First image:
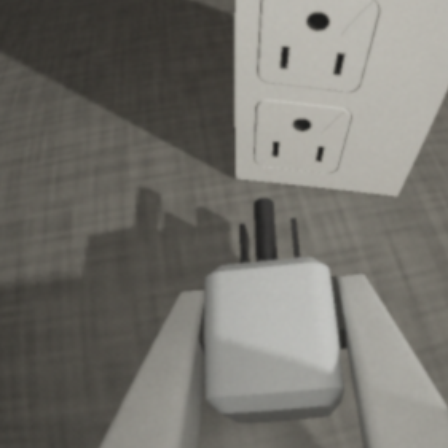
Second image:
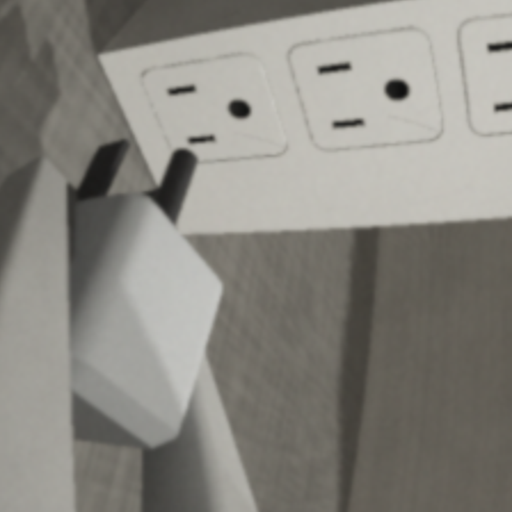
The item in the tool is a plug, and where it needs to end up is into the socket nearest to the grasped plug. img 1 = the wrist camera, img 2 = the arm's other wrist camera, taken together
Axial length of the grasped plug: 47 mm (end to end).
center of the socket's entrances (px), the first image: [299, 139]
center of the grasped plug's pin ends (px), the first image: [266, 215]
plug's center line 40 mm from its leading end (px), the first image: [277, 380]
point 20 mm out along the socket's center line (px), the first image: [295, 197]
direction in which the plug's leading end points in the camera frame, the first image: [-0.08, -0.85, 0.52]
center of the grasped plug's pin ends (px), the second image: [158, 162]
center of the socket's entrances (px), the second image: [213, 112]
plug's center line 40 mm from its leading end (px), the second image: [73, 366]
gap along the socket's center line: 26 mm
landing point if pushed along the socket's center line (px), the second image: [201, 86]
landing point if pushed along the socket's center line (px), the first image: [275, 138]
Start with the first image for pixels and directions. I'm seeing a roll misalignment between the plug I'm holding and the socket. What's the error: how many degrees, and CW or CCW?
9.3° CCW
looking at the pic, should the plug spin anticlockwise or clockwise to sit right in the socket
clockwise
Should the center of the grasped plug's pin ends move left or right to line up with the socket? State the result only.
right
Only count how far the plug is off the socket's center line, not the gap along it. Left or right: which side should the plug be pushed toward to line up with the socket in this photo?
right
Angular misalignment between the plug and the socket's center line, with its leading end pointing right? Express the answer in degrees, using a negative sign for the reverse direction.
-8.3
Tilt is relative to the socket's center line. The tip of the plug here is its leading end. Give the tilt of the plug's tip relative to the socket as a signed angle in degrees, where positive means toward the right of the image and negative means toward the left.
-8.3°
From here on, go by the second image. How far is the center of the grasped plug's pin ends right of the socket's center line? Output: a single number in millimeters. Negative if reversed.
-5
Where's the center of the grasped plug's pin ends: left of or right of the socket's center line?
left
